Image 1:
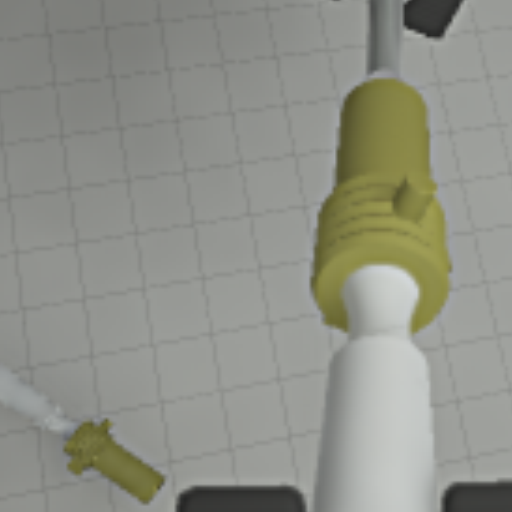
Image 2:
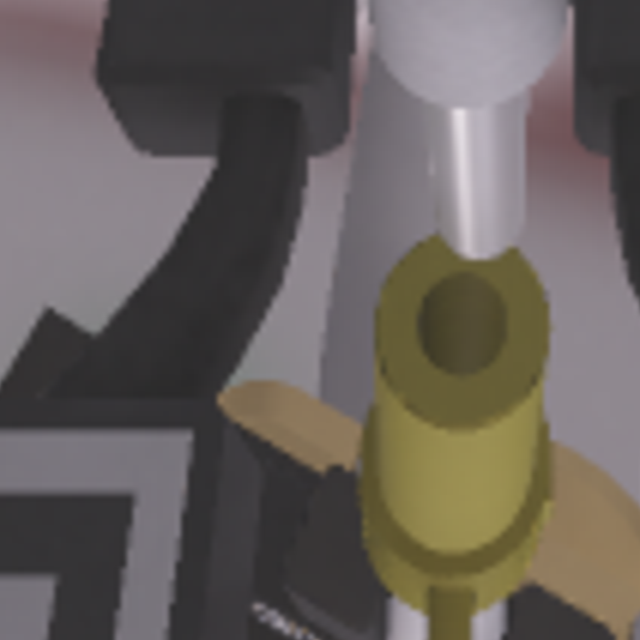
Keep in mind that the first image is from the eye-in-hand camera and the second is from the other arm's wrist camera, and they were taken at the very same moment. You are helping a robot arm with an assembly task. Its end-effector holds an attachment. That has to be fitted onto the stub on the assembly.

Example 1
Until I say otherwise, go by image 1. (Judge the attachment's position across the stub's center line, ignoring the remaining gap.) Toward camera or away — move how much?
3.3 mm away from the camera.
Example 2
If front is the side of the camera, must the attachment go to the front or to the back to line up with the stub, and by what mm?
To the back, 3.3 mm.
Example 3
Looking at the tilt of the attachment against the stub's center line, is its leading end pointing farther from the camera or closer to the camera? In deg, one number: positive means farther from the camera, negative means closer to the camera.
6.2
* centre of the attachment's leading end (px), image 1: (384, 115)
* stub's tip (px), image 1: (384, 85)
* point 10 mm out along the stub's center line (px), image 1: (384, 131)
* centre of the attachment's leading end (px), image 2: (462, 322)
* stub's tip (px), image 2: (480, 206)
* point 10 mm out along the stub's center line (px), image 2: (483, 260)
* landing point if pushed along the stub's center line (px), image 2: (457, 266)
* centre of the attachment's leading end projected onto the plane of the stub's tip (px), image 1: (385, 65)
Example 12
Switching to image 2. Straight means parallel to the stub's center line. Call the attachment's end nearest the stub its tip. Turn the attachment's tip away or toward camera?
toward
